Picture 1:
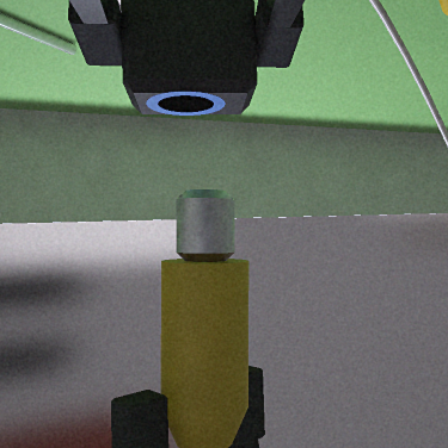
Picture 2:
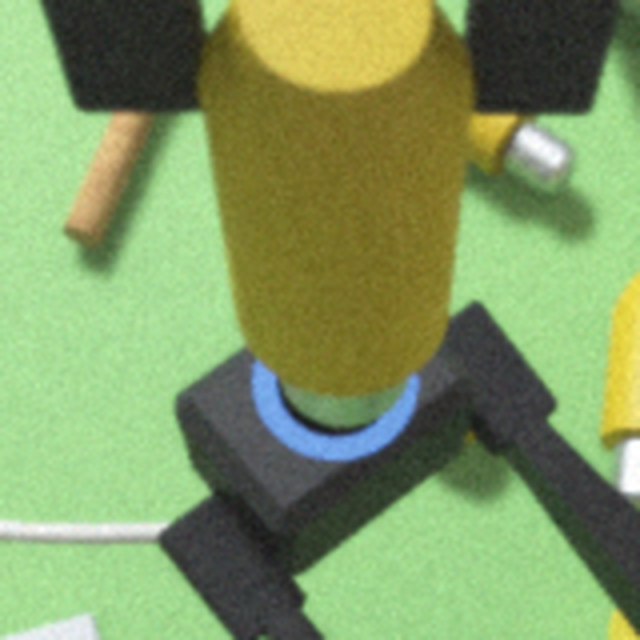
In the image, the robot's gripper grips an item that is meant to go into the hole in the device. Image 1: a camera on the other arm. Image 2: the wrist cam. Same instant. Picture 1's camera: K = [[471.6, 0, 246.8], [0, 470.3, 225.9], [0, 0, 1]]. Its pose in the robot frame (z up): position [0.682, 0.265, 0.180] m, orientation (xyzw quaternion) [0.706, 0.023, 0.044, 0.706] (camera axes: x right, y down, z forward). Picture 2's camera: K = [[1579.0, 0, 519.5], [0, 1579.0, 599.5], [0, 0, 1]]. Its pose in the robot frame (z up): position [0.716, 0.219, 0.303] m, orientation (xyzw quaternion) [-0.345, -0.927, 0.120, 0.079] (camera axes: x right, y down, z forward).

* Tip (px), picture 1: (205, 191)
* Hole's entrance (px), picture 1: (186, 104)
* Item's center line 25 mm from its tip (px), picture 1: (205, 315)
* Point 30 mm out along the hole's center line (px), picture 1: (189, 243)
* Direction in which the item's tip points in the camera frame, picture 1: [0.00, -1.00, 0.01]
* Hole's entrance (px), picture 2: (335, 382)
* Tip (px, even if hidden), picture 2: (344, 373)
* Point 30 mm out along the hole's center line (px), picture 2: (329, 247)
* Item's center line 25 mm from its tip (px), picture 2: (341, 228)
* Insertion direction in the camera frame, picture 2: [-0.10, 0.24, 0.96]
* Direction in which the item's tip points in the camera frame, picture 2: [-0.09, 0.30, 0.95]
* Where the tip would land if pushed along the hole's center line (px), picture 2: (346, 447)
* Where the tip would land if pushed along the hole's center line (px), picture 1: (203, 94)

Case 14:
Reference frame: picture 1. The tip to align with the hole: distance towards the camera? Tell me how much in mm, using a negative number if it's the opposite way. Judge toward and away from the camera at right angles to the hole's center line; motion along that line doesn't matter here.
-6

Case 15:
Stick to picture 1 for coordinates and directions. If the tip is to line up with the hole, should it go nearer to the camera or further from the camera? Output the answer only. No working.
Further

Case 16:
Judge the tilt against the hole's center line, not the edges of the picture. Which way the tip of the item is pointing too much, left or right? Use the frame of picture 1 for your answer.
It points too much to the right.

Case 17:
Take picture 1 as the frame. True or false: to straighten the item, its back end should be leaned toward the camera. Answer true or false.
true

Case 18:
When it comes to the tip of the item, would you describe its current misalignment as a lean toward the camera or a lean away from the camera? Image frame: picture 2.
Toward
